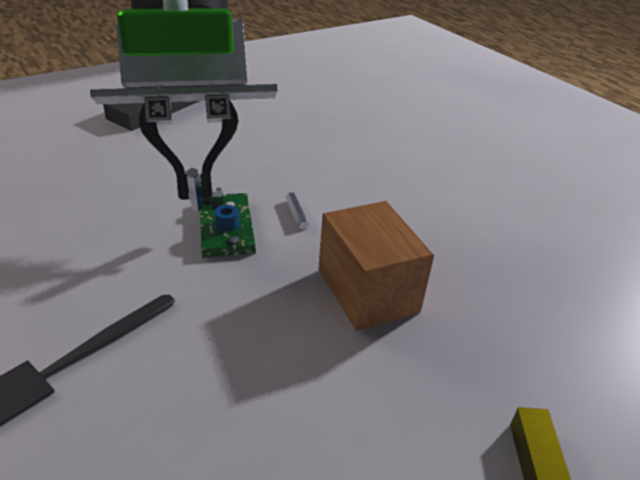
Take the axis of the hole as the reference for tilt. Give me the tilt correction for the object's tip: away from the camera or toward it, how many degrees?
Toward the camera, 21°
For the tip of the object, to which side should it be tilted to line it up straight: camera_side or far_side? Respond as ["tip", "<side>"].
["tip", "camera_side"]
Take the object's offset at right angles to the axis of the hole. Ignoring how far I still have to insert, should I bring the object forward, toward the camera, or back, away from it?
I should bring it forward.
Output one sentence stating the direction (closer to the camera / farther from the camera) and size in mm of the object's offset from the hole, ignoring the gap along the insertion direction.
The object is 5 mm farther from the camera.
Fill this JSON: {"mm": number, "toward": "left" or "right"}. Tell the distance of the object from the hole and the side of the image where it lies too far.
{"mm": 21, "toward": "left"}
